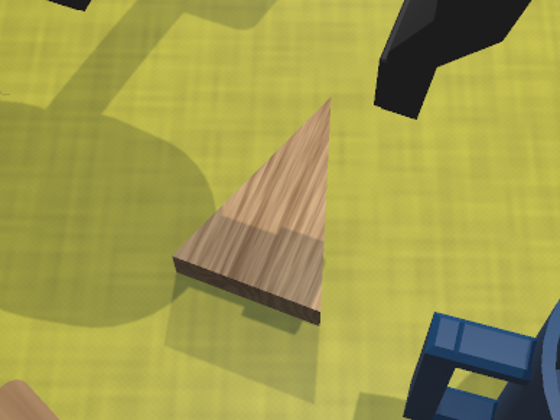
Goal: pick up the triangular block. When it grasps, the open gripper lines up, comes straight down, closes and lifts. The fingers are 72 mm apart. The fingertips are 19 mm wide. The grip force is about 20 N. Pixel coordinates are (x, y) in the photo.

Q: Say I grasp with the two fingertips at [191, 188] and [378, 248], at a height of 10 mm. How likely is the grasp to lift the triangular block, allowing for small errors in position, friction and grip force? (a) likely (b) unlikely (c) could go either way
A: a
